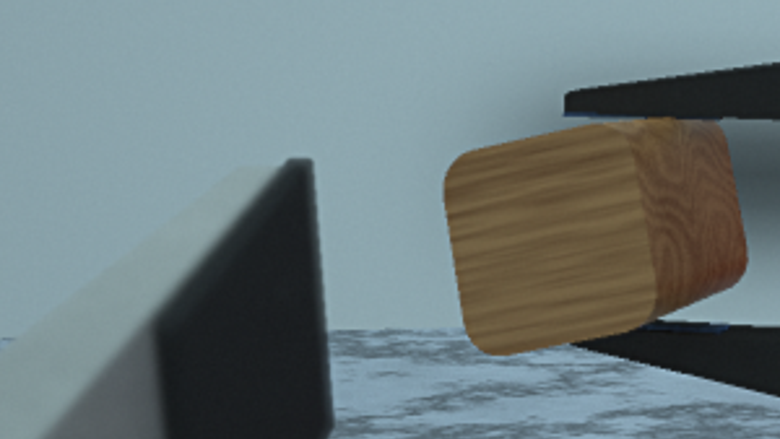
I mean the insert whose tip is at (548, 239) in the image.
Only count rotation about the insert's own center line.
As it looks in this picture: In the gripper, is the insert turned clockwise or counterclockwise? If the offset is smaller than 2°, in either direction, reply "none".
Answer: counterclockwise
